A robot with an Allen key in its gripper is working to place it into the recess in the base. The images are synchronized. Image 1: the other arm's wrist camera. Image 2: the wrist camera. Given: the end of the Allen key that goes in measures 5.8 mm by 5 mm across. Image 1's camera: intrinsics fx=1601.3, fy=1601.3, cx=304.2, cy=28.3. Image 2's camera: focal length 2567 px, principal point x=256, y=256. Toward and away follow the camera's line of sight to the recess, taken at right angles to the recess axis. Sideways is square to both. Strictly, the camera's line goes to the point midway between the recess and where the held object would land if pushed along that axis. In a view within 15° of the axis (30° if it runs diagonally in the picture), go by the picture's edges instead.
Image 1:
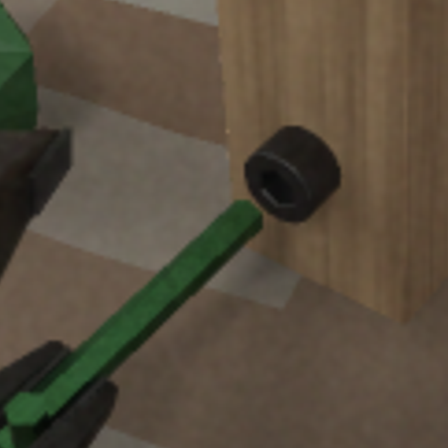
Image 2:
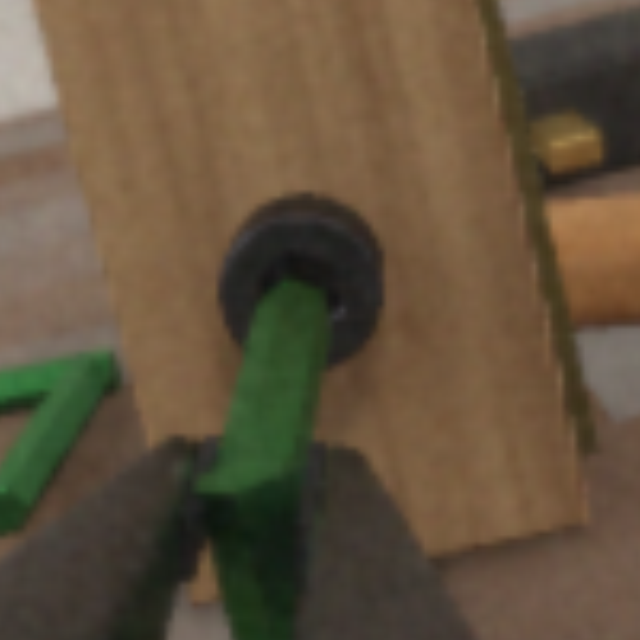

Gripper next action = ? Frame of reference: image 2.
It's lined up and straight, so slide it straight in.
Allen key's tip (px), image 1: x=250, y=212
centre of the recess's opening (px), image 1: x=276, y=189
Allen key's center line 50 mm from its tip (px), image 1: x=17, y=434
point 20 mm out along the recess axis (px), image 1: x=194, y=267
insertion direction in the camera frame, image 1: [0.58, -0.50, 0.64]
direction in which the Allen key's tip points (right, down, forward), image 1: [0.58, -0.50, 0.64]
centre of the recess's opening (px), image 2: x=300, y=295
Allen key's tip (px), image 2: x=295, y=313
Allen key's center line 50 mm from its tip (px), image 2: x=247, y=535
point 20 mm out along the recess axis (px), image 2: x=285, y=365
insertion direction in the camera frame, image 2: [0.07, -0.23, 0.97]
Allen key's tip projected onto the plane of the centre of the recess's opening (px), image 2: x=299, y=292
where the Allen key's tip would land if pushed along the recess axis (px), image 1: x=276, y=188
